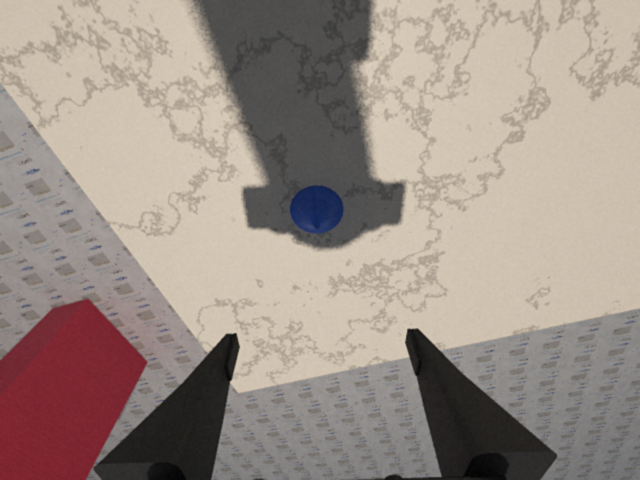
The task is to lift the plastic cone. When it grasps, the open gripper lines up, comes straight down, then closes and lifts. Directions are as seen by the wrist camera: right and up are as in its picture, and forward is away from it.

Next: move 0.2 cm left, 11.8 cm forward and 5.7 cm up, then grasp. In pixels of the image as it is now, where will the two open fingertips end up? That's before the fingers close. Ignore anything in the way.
(272, 225) and (364, 222)

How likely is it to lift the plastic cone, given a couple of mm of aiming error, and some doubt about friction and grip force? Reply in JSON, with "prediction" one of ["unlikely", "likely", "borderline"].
{"prediction": "borderline"}

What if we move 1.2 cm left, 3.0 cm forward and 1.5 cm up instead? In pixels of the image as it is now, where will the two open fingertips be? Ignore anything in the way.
(229, 294) and (368, 290)

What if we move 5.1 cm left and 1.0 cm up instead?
(124, 316) and (291, 312)
